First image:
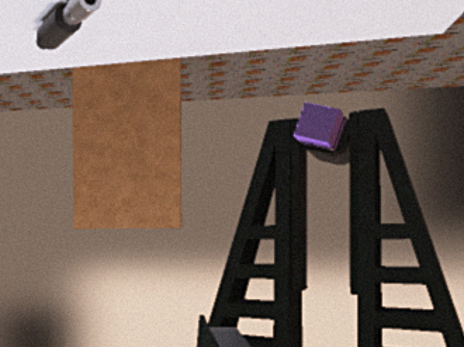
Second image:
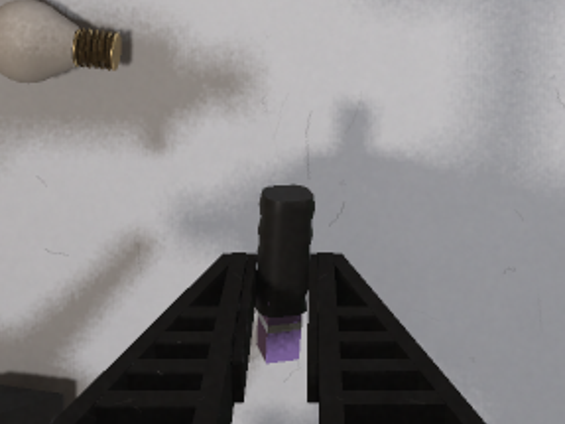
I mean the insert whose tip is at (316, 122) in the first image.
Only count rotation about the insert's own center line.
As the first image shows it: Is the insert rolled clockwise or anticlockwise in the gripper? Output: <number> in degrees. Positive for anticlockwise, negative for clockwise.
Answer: -19
